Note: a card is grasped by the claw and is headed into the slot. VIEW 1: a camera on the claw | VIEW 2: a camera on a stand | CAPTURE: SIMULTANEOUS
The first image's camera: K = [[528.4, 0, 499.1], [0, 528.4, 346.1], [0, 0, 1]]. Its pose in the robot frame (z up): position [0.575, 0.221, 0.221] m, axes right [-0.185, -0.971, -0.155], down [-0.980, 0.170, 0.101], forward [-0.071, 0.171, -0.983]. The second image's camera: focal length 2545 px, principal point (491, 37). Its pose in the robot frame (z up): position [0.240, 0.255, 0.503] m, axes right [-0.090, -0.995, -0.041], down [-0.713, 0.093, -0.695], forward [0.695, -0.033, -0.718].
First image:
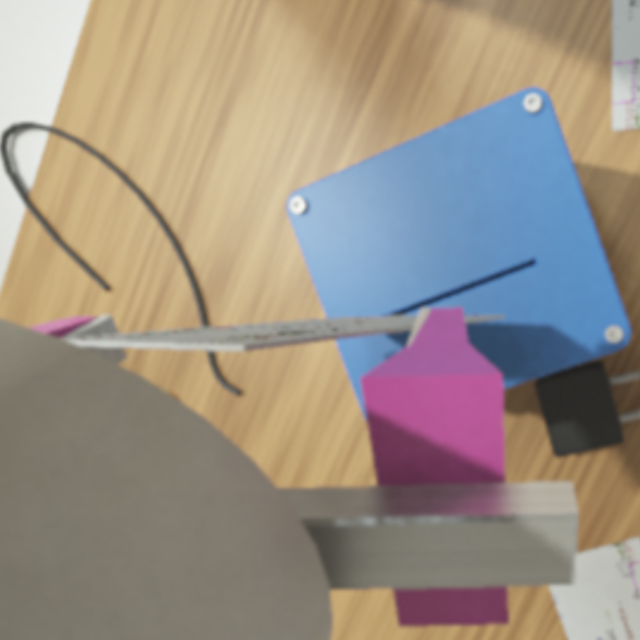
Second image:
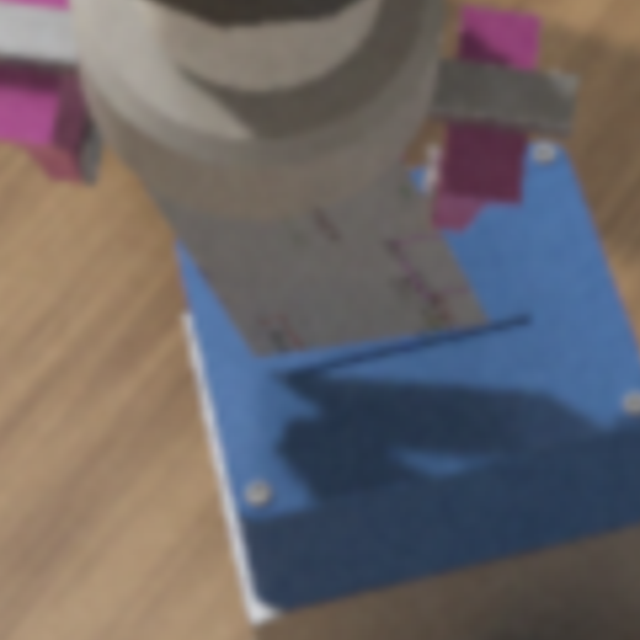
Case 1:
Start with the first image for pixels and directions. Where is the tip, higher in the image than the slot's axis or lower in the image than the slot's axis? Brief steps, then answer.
Tip at (424, 317), slot at (456, 291)
Gap along the axis ≈ 11.3 mm
Pushed straight in, it lands at (434, 315)
Its miss has a component of 23.8 px toward the bottom of the picture
Scale that way ≈ 3.09 px/mm
Offset = 23.8 / 3.09 = 7.7 mm
Answer: lower
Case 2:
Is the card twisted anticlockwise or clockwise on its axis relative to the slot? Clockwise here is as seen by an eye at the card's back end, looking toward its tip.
clockwise
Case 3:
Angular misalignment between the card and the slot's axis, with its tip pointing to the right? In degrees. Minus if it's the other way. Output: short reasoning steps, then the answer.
Tip at (424, 317)
50 mm back along its center line: (298, 328)
If it were straight, that would be at (354, 327)
The difference has a component of 60.4 px to the left
At about 4.34 px/mm, that's 60.4 / 4.34 = 13.9 mm
Its back end leans asin(13.9 / 50) = 16° that way, so its tip points to the right
Answer: 16
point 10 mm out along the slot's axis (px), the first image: (448, 291)
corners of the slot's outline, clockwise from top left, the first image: (382, 317), (531, 260), (533, 264), (384, 321)
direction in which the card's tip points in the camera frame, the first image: [0.42, -0.10, 0.90]
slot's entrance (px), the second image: (411, 345)
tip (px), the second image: (370, 340)
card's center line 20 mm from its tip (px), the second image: (337, 284)
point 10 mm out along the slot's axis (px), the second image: (409, 317)
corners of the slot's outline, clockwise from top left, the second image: (294, 370), (526, 316), (528, 321), (295, 375)
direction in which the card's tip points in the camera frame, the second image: [0.32, 0.67, 0.67]
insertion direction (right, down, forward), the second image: [0.04, 0.69, 0.72]
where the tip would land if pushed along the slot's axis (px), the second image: (374, 371)
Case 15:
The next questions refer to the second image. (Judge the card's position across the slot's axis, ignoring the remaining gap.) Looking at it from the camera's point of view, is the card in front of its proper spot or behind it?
front
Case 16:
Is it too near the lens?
Yes
